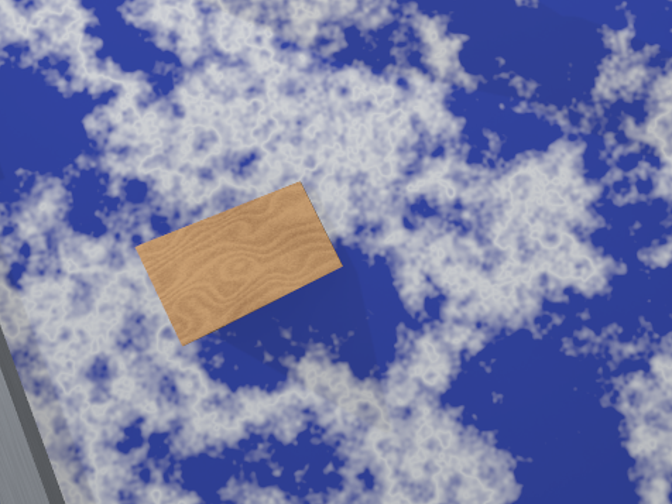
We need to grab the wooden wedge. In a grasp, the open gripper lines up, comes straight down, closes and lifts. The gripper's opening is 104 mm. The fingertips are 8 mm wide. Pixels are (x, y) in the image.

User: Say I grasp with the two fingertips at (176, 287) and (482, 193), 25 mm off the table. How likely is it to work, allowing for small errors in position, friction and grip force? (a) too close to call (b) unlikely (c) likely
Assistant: b
